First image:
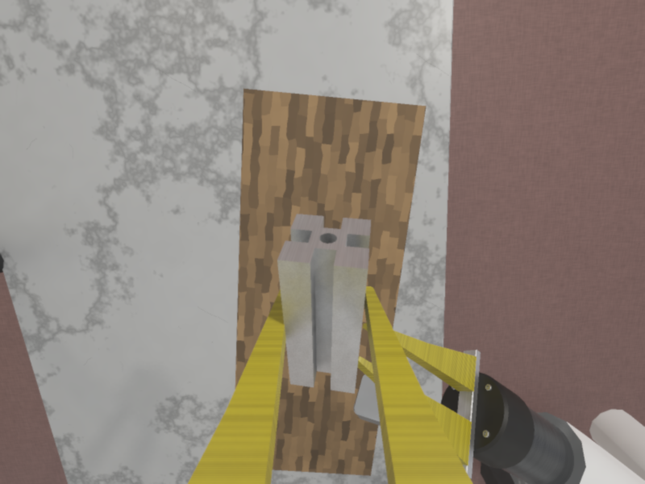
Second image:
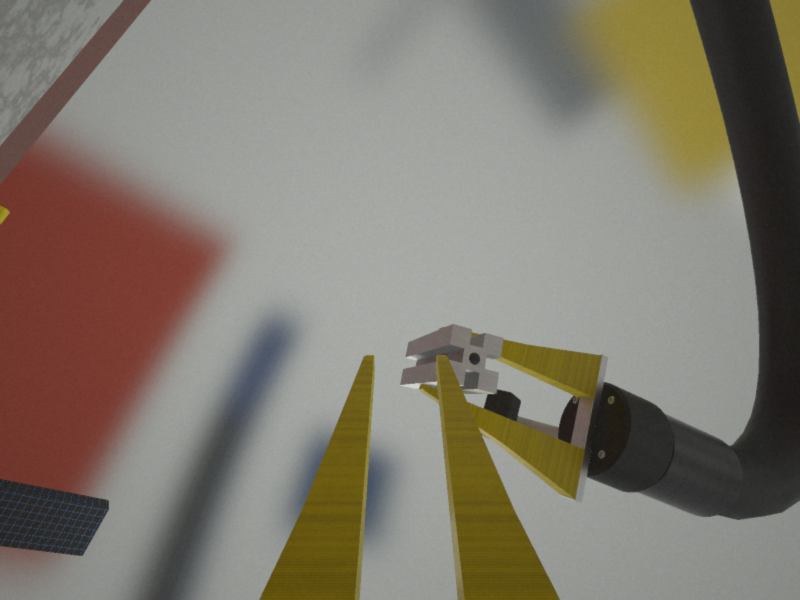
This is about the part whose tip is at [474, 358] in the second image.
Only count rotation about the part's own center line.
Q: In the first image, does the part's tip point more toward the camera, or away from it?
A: Away

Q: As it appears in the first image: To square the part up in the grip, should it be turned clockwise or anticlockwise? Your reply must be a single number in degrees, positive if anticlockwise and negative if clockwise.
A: 8.8
